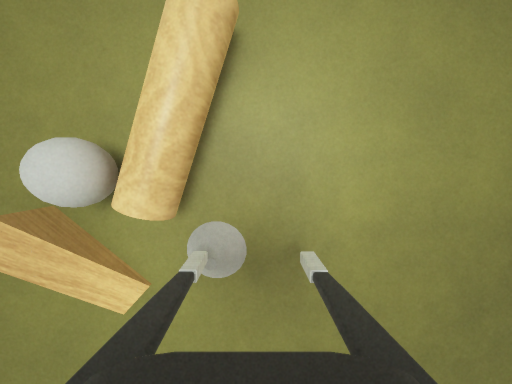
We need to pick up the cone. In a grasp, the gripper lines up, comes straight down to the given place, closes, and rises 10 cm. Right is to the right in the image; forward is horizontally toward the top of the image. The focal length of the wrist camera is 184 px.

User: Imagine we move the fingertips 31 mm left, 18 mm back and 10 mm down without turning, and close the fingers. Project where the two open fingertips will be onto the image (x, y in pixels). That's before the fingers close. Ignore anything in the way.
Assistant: (171, 273) and (255, 273)

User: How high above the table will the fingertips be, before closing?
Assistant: 14 mm

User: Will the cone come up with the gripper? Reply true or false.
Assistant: false

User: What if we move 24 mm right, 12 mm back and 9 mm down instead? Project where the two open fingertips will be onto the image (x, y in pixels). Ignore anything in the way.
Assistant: (242, 265) and (327, 266)
